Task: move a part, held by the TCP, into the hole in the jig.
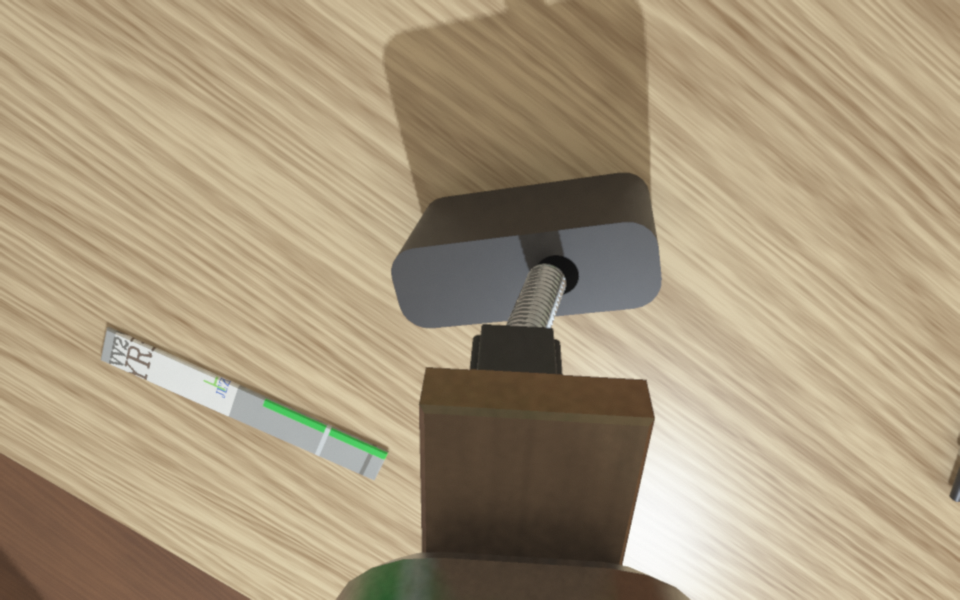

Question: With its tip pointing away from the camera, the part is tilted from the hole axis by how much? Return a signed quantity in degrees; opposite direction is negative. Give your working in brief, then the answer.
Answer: If it were straight, the part would be seen about 26° from end-on
It's seen about 32° from end-on
Its back end leans 32 - 26 = 6° away from the camera, so its tip points toward the camera
So: -6

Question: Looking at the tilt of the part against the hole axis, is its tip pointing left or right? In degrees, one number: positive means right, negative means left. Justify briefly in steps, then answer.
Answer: Tip at [546, 280]
10 mm back along its center line: [538, 301]
If it were straight, that would be at [543, 299]
The difference has a component of 4.8 px left
At about 4.25 px/mm, that's 4.8 / 4.25 = 1.1 mm
Its back end leans asin(1.1 / 10) = 6° that way, so its tip points right
So: 6
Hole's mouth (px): [556, 275]
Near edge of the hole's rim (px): [559, 255]
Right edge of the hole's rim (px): [578, 278]
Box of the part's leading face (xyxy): [527, 263, 565, 297]
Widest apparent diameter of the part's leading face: 39 px
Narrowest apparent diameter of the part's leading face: 33 px
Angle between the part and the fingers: 13 degrees
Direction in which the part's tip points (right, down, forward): [0.26, -0.52, 0.81]
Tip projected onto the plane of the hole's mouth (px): [547, 274]
